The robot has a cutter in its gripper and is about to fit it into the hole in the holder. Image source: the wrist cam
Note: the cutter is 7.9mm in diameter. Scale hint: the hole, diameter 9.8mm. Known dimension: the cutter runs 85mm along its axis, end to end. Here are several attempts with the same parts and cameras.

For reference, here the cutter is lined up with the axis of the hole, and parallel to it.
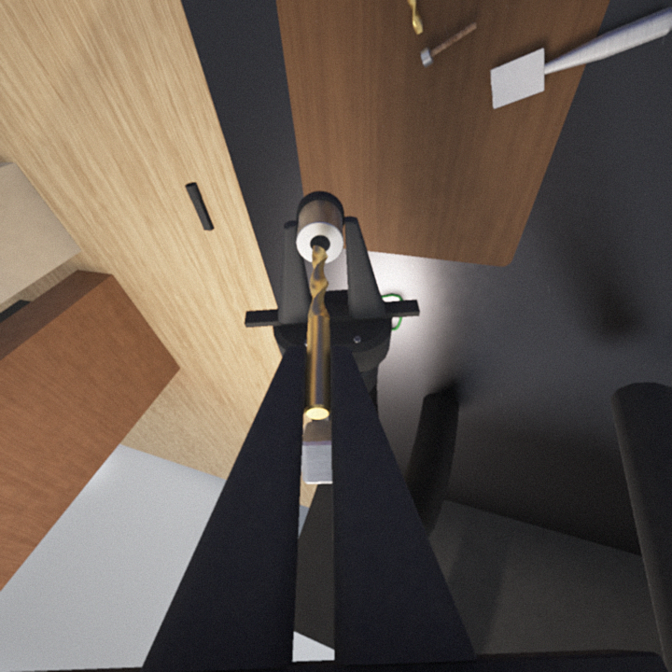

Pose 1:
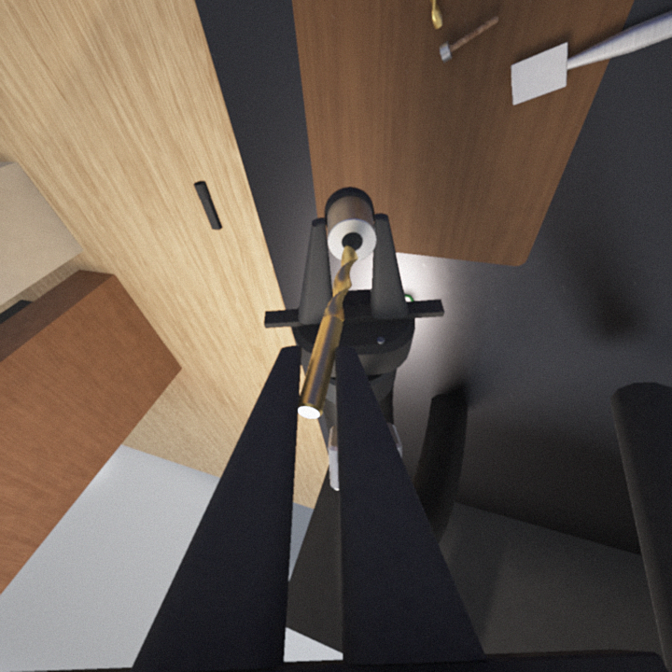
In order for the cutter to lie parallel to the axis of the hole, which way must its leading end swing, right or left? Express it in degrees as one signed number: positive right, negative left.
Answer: -12
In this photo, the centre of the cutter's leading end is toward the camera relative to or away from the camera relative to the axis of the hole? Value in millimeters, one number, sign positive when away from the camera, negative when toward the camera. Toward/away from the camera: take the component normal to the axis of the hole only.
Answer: 3.8
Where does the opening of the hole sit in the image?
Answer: (352, 242)
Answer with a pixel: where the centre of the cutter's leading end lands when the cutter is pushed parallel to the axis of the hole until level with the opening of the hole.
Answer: (351, 249)
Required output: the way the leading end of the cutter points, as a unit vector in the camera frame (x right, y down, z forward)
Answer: [0.18, -0.73, 0.66]

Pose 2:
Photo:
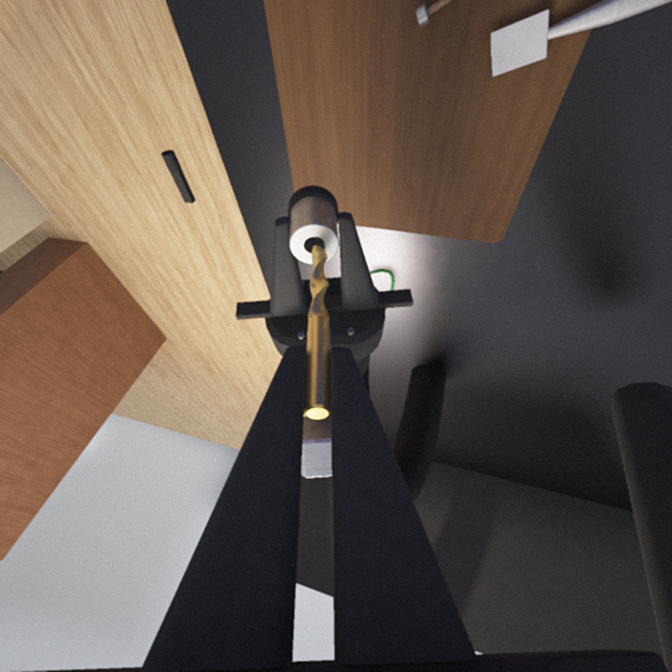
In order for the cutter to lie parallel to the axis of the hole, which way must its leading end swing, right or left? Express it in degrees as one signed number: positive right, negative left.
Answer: -2
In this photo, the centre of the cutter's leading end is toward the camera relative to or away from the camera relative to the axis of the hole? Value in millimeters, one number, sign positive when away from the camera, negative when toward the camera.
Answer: 2.4
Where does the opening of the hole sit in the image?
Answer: (314, 245)
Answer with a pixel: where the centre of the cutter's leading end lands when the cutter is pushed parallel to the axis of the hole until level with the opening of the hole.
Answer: (320, 249)
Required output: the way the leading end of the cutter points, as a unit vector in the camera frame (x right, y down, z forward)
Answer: [-0.02, -0.74, 0.67]

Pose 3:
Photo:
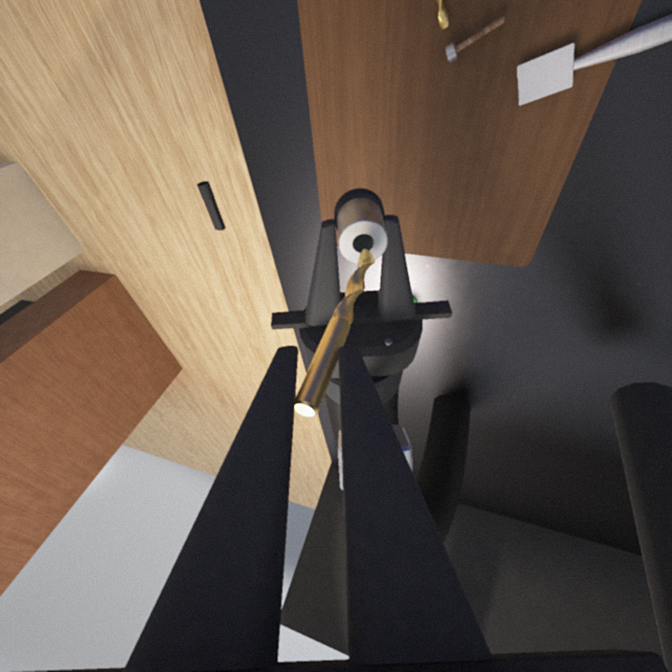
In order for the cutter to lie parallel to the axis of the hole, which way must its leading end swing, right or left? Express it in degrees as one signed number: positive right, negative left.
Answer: -18
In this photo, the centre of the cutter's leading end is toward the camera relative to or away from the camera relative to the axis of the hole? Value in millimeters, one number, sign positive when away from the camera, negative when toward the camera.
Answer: 4.9
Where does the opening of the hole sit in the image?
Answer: (363, 243)
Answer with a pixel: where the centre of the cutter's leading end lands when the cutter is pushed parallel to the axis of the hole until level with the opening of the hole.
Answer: (368, 252)
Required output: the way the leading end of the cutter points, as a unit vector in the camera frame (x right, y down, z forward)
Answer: [0.29, -0.70, 0.65]
